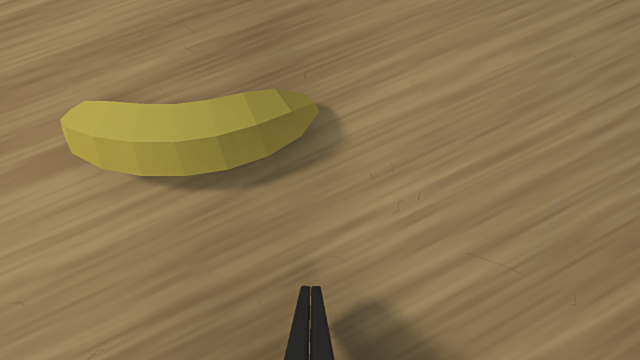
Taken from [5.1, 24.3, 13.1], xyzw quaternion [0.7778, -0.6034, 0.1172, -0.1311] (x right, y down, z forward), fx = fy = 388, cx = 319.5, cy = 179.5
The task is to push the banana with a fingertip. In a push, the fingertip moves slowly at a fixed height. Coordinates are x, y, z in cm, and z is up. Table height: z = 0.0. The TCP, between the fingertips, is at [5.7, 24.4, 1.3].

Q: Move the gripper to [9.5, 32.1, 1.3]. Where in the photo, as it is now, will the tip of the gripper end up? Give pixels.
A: [118, 127]

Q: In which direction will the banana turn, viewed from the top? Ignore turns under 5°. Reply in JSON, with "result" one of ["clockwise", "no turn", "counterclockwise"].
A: {"result": "clockwise"}

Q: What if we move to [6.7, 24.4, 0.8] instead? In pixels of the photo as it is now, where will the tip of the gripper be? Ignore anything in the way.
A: [319, 270]

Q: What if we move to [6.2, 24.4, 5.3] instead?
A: [317, 265]
